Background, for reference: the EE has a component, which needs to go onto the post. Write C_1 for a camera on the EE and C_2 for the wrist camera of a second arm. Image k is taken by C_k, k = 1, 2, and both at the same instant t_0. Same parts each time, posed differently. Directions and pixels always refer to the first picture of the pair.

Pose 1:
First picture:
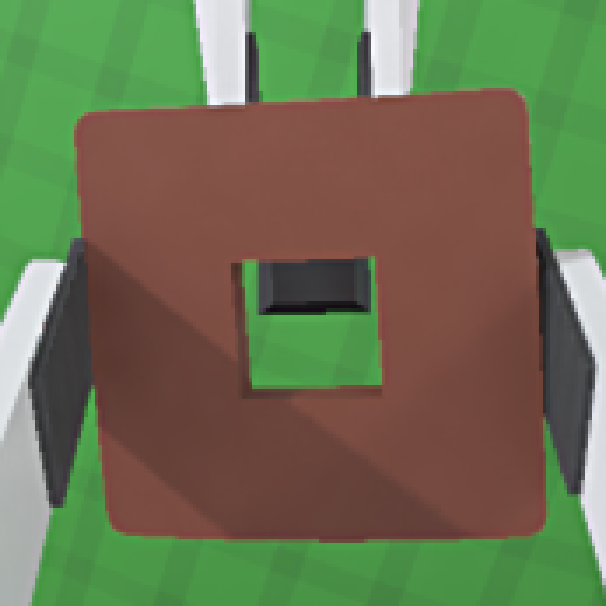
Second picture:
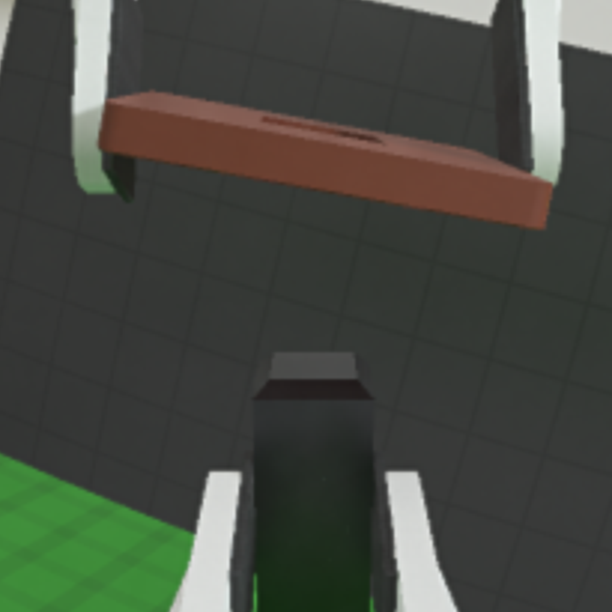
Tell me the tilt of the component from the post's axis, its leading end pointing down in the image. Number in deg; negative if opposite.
-2
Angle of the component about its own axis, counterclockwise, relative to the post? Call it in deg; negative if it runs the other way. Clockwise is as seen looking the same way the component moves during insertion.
+2
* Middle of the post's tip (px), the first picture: [313, 261]
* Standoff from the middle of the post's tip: 24.1 mm

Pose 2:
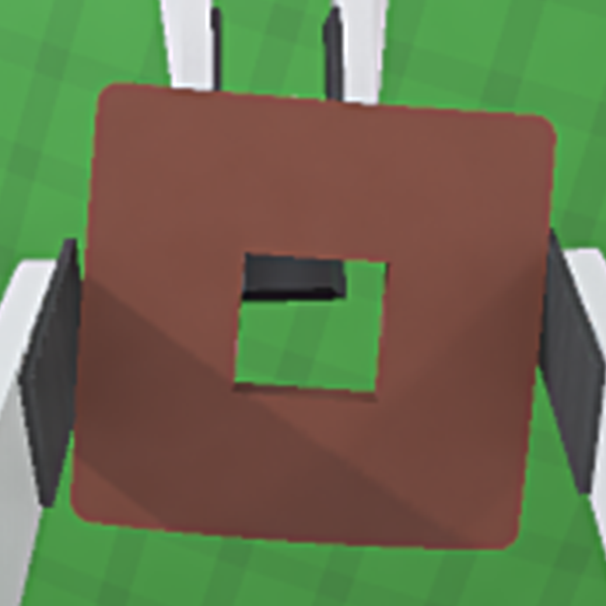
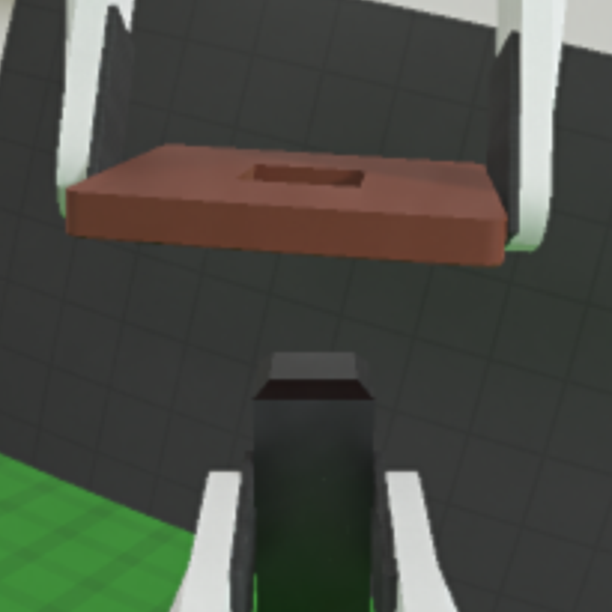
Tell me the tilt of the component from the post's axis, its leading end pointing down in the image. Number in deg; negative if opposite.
0
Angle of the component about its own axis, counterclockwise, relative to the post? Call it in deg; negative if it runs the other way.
-6
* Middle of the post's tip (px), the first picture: [286, 246]
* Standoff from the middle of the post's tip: 18.0 mm

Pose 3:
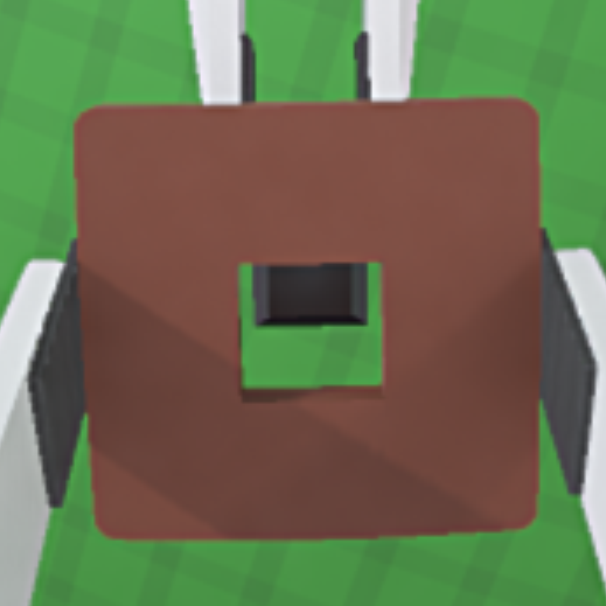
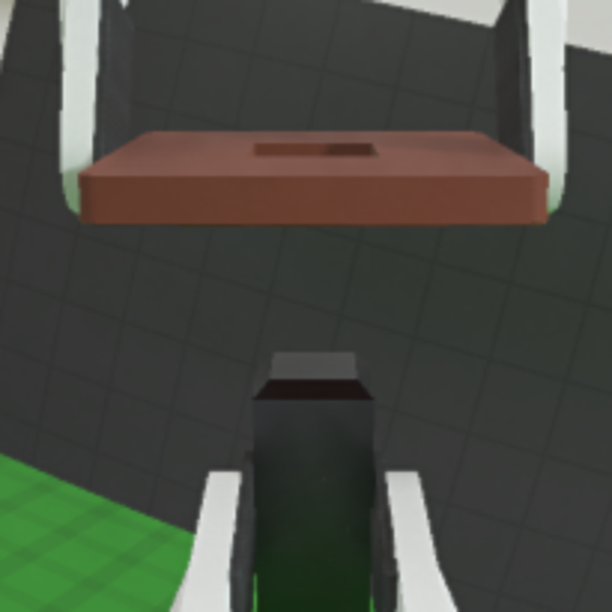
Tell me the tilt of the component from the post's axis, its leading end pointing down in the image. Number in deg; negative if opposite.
0
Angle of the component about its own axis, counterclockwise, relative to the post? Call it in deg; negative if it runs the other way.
0
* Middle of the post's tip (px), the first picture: [309, 275]
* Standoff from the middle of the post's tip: 21.9 mm

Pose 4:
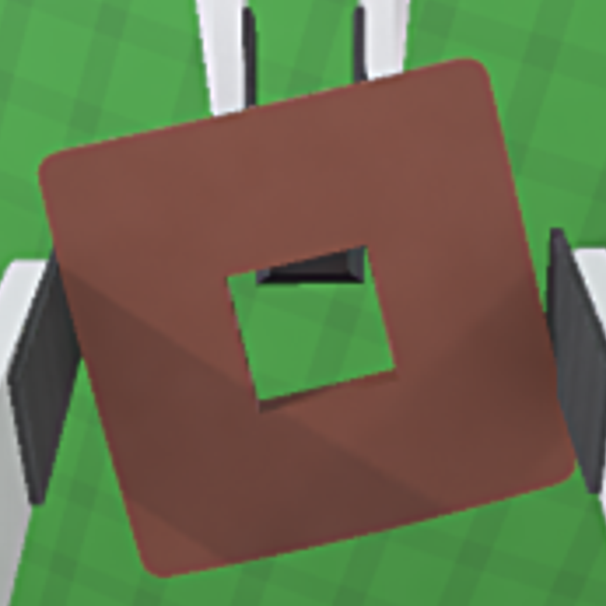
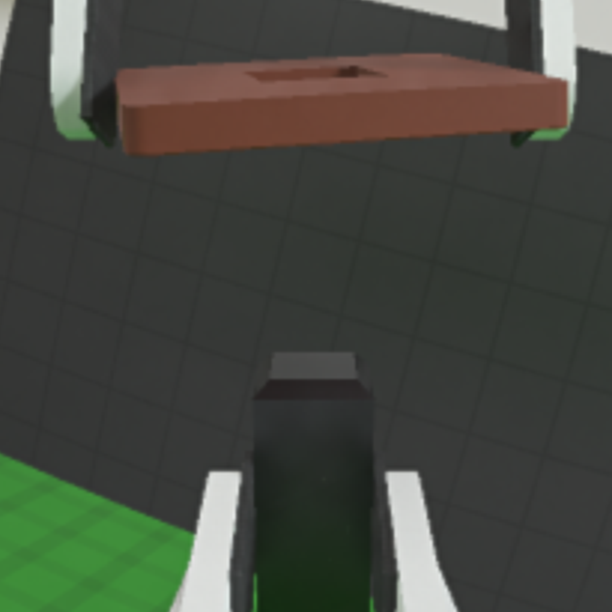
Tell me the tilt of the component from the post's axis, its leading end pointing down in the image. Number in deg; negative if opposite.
+3
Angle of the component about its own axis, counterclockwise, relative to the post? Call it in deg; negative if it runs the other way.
+12
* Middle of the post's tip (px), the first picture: [308, 234]
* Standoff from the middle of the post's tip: 30.9 mm

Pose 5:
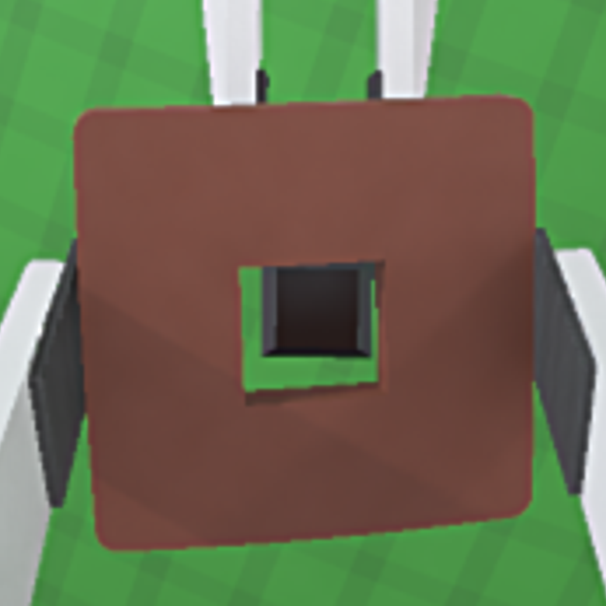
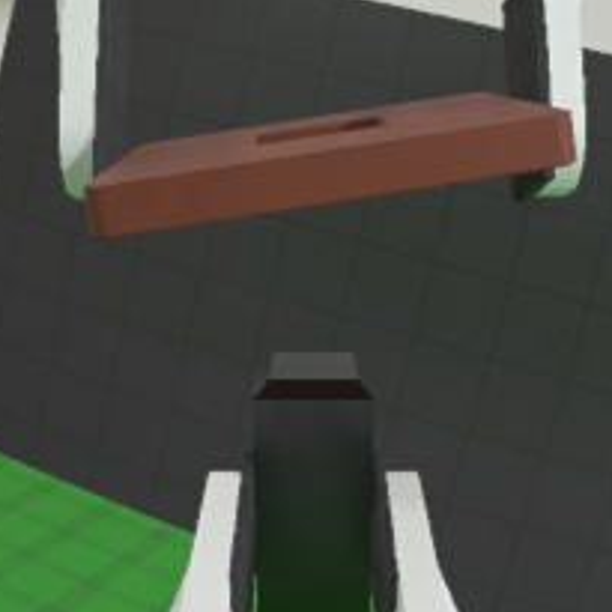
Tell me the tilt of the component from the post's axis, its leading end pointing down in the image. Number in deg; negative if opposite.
-1
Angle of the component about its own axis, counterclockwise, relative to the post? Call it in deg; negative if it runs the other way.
+2
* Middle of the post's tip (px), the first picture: [317, 308]
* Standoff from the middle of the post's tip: 24.6 mm
